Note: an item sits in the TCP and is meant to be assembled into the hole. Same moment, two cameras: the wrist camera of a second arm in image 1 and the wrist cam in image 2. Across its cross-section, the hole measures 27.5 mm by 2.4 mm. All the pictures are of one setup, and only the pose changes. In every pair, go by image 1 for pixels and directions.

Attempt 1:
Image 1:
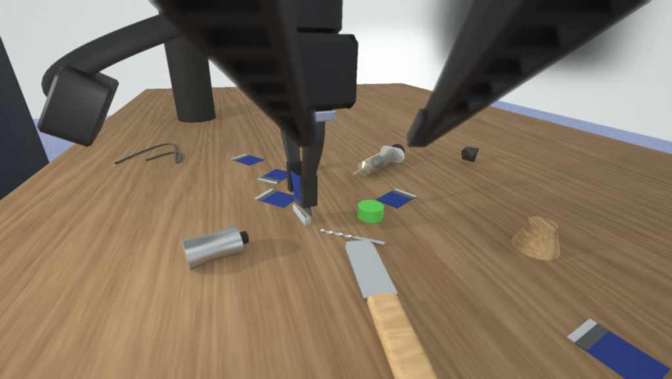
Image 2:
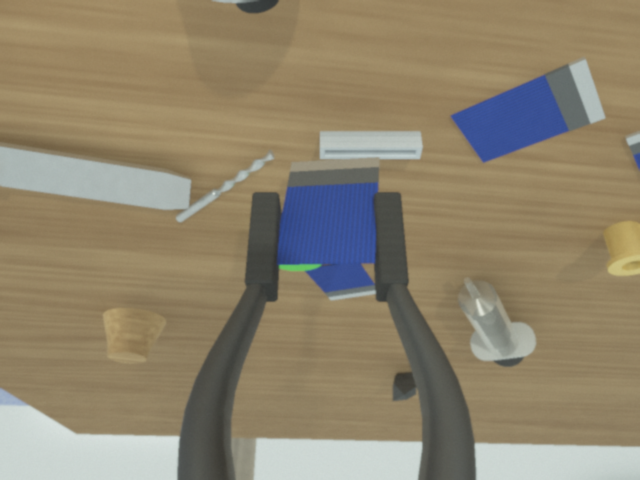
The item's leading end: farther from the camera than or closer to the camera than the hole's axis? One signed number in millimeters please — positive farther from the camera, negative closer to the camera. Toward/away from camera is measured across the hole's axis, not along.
-11
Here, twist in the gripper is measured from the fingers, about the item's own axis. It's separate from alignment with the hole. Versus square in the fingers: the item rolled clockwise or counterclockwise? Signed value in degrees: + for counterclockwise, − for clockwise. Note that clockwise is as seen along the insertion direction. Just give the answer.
9.8
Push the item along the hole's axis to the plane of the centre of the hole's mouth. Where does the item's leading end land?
(303, 217)
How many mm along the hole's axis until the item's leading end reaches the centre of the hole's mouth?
5 mm

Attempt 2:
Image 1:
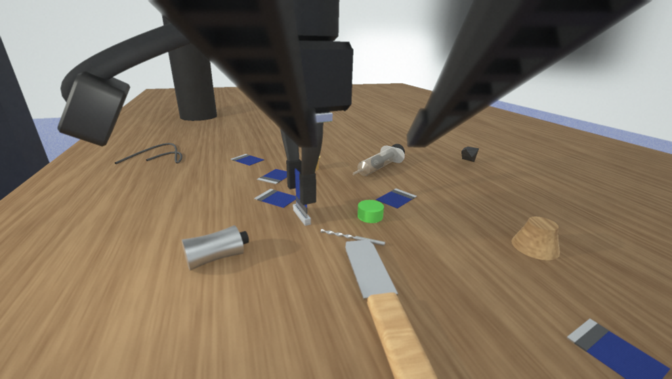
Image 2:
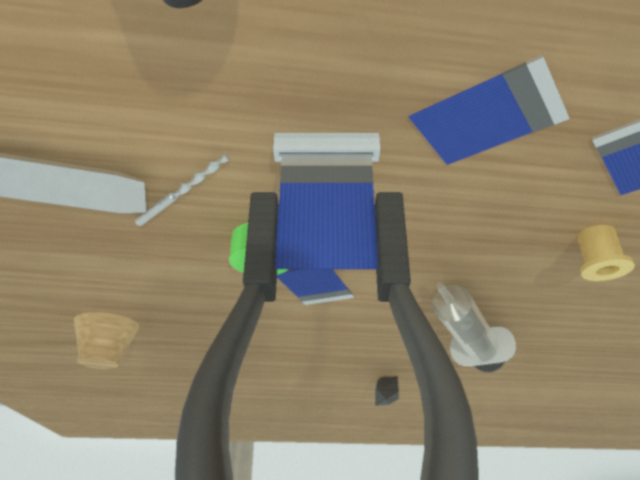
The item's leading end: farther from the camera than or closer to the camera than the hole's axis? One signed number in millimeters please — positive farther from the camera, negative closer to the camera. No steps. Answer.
0
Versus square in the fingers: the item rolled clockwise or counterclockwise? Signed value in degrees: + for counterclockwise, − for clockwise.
0.0
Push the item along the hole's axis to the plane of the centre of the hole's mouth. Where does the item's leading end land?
(301, 211)
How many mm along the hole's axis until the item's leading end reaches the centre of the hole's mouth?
0 mm

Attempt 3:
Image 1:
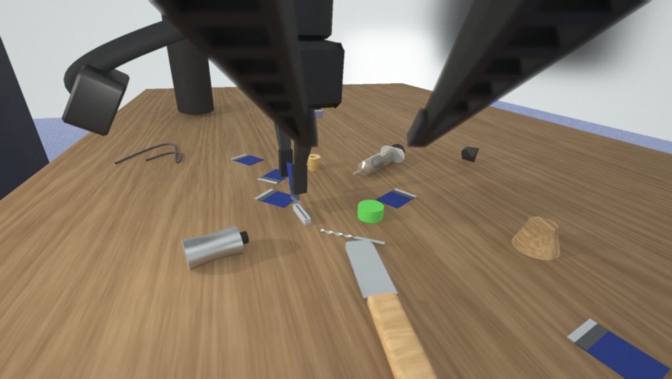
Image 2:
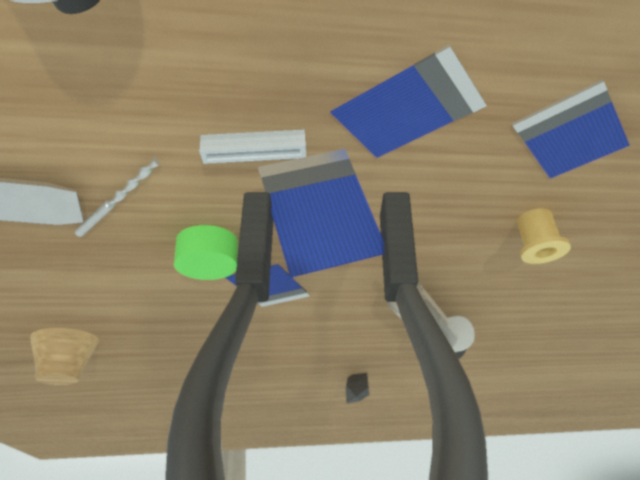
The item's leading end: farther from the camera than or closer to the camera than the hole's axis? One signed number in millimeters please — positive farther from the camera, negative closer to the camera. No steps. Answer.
13
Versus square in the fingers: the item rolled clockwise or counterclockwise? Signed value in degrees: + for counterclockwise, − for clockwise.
-1.6
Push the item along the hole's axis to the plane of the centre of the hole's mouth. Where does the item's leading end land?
(295, 204)
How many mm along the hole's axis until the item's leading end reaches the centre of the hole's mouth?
3 mm

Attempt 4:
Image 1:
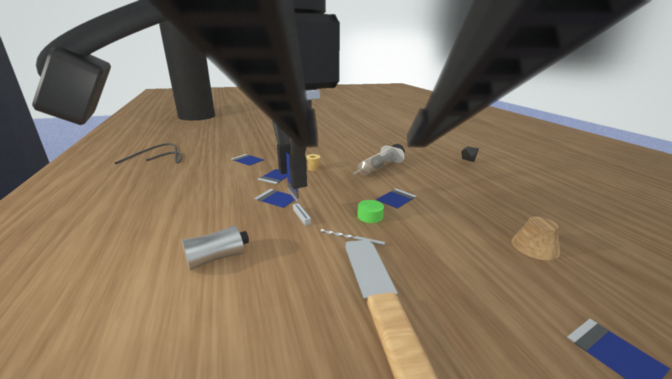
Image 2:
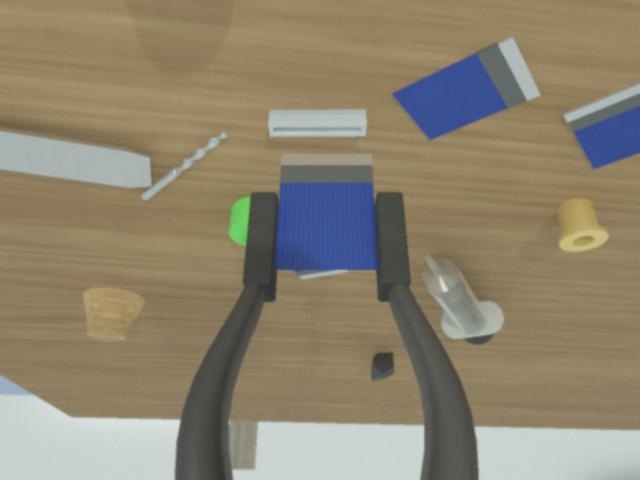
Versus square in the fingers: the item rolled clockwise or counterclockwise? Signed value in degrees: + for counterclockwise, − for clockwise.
0.0
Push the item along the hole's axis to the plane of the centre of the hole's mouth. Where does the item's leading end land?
(293, 211)
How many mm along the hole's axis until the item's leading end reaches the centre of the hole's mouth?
15 mm
